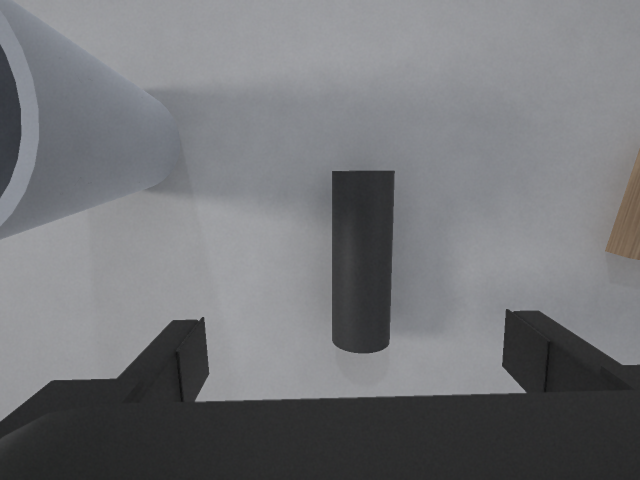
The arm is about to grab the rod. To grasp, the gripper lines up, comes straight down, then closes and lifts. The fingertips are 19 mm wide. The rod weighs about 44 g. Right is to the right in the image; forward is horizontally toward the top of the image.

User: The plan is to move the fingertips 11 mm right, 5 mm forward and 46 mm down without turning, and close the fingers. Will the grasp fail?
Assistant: Yes
